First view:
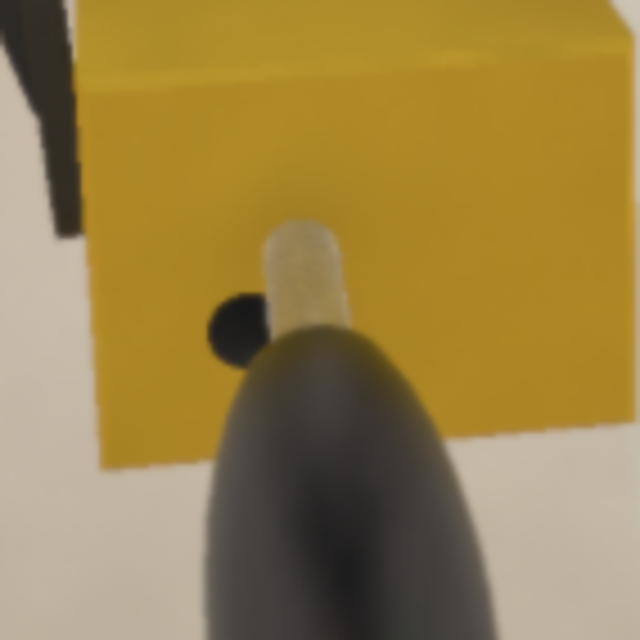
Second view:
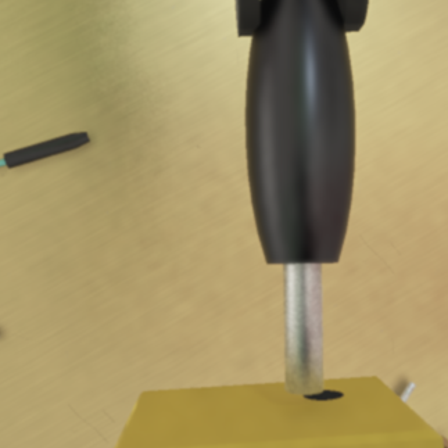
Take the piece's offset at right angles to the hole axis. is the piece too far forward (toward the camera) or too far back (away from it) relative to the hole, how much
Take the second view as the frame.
too far forward, 6 mm
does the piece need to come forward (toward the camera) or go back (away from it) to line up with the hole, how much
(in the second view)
back, 6 mm
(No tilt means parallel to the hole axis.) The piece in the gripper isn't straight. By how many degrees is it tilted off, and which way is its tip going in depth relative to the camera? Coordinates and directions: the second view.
3°, tip toward the camera
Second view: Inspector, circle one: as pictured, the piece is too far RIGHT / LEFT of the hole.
Left
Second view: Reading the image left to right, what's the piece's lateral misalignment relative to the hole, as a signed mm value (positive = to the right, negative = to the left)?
-2 mm
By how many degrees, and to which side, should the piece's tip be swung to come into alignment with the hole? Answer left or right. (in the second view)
2 degrees, right
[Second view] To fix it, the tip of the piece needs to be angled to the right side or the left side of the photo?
It needs to be angled to the right side.
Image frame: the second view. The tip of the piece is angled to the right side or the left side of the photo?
It is angled to the left side.
